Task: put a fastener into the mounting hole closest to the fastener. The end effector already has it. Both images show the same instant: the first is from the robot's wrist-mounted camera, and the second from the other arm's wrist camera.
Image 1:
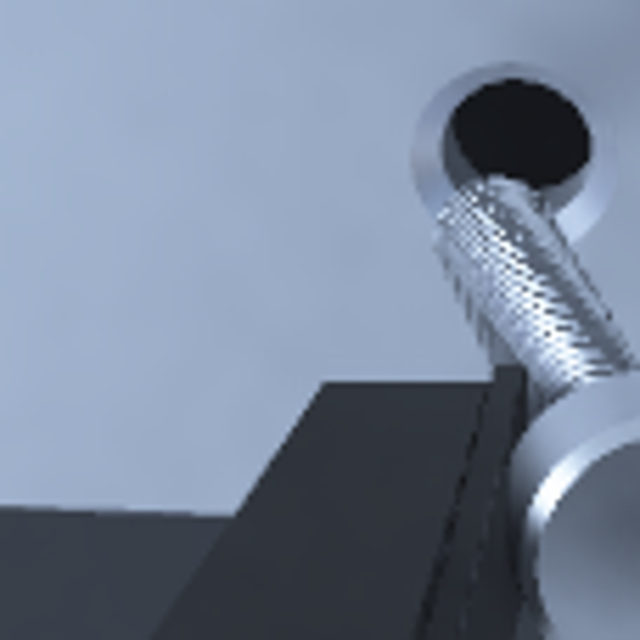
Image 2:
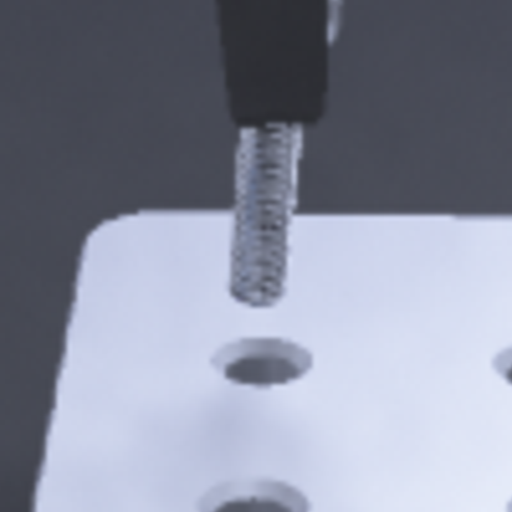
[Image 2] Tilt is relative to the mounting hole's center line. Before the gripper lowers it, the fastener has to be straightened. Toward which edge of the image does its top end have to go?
Left
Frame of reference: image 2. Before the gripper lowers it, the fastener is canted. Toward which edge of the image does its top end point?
Right
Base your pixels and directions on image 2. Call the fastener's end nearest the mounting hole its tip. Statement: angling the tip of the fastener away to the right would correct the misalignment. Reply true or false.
true
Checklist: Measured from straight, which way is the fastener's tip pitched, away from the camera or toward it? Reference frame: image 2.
The tip is pitched 16° away from the camera.
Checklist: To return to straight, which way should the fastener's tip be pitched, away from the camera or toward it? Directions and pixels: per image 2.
The tip should be pitched 16° toward the camera.
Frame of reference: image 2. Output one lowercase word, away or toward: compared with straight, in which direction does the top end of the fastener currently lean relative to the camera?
toward
